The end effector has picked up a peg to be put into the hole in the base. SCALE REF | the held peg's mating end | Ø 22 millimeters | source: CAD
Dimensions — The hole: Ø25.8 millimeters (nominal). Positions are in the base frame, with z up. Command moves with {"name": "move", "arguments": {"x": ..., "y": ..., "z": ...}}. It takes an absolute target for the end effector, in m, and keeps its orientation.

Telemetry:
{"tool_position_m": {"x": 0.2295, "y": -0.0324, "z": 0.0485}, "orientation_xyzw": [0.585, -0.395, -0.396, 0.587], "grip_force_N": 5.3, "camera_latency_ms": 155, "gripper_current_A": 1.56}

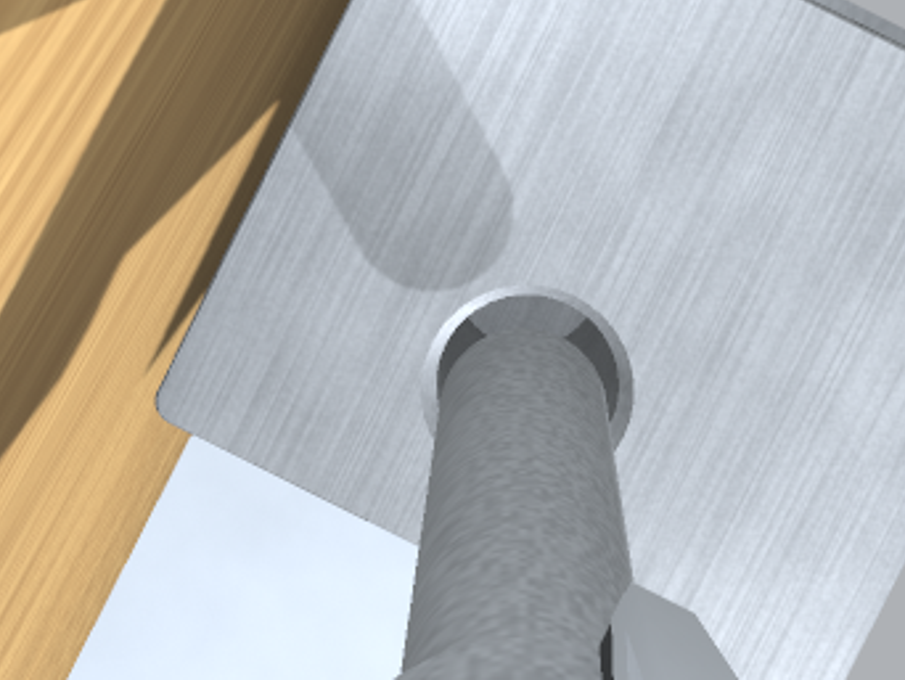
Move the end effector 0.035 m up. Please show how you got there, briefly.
Now at {"x": 0.2295, "y": -0.0324, "z": 0.0485}
Move by {"x": 0.0000, "y": 0.0000, "z": 0.0350}
x: 0.2295 + 0.0000 = 0.2295
y: -0.0324 + 0.0000 = -0.0324
z: 0.0485 + 0.0350 = 0.0835
So: {"name": "move", "arguments": {"x": 0.2295, "y": -0.0324, "z": 0.0835}}
